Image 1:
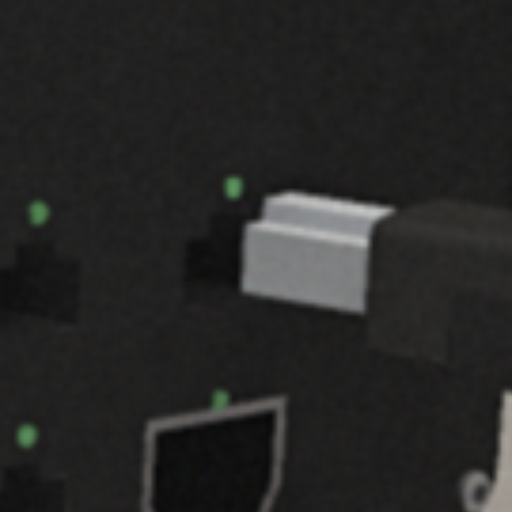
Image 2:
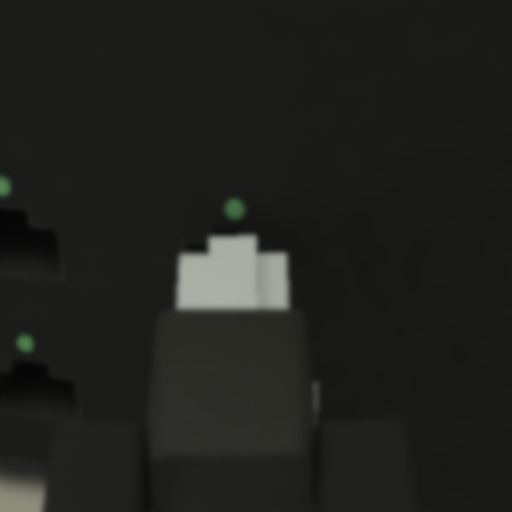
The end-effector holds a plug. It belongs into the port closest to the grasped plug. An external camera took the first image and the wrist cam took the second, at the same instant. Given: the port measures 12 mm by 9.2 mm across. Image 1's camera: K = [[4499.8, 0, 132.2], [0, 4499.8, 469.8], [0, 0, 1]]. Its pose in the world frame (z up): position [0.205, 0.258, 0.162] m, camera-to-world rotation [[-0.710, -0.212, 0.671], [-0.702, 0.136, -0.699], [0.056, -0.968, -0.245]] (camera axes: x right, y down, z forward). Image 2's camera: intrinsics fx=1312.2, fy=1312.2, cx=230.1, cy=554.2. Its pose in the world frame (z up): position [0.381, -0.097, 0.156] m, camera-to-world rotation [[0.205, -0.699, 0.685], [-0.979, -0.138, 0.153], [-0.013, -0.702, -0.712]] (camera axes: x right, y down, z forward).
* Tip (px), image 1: [272, 250]
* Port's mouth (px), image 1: [226, 269]
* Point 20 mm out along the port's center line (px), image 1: [373, 306]
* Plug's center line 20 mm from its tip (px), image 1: [446, 279]
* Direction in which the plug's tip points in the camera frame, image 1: [-0.84, -0.17, 0.52]
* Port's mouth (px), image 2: [235, 273]
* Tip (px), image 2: [233, 278]
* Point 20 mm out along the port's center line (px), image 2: [197, 377]
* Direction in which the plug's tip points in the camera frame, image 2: [0.01, -0.70, 0.71]
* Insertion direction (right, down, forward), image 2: [0.21, -0.70, 0.69]
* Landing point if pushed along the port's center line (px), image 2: [242, 252]
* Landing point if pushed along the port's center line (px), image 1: [233, 241]
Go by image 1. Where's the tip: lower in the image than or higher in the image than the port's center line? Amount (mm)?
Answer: Higher, 3 mm
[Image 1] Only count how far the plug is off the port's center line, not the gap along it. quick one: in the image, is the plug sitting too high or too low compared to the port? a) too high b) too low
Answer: a
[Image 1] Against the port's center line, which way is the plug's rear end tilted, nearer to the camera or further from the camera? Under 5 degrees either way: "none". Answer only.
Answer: Further
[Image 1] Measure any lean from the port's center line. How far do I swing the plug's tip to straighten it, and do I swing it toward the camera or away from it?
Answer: 11.0°, away from the camera
